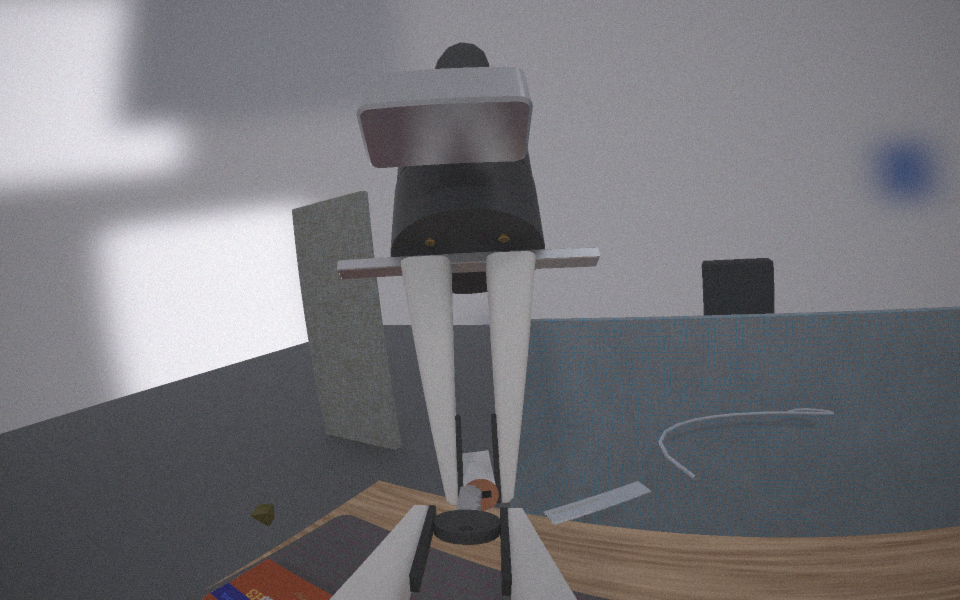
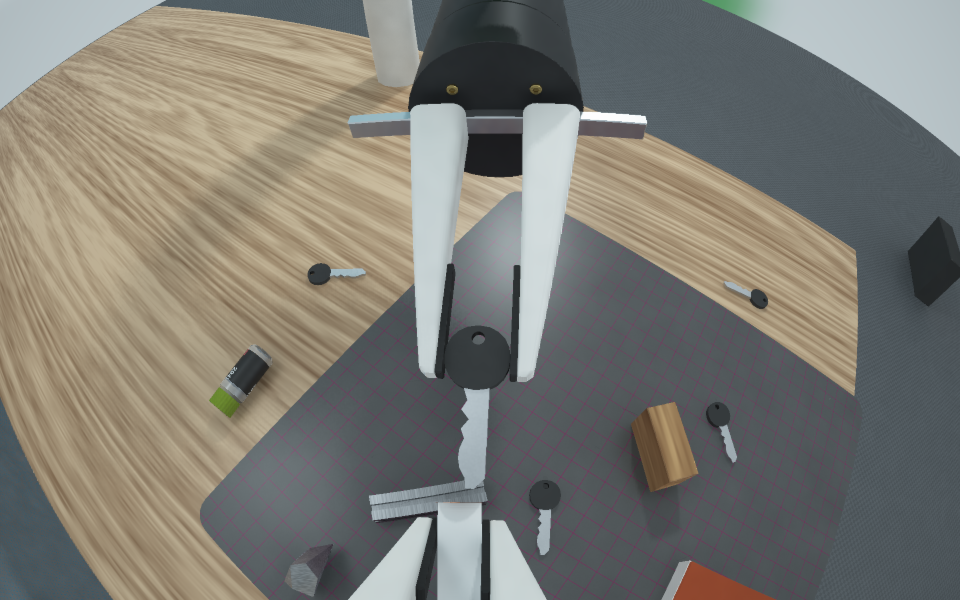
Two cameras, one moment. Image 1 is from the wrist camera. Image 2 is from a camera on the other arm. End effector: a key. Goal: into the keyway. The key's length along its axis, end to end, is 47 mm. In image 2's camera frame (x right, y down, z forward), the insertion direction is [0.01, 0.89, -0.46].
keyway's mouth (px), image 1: [480, 495]
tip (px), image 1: [471, 488]
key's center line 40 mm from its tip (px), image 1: [466, 528]
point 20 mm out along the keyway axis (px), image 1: [483, 518]
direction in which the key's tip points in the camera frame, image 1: [0.02, 0.10, 0.99]
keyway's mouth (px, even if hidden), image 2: [459, 503]
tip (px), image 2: [469, 488]
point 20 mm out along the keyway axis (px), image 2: [459, 436]
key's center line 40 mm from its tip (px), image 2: [478, 351]
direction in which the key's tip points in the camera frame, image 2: [-0.06, 0.93, -0.36]
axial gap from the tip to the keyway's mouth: 4 mm
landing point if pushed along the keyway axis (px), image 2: [470, 502]
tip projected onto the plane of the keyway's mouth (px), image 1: [471, 483]
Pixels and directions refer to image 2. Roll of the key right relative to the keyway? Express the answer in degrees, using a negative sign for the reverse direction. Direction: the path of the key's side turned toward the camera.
-7
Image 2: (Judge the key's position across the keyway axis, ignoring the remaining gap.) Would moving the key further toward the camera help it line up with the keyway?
No
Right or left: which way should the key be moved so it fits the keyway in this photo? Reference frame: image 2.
left
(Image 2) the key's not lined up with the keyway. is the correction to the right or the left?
to the left
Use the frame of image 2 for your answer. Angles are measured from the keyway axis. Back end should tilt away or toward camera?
away
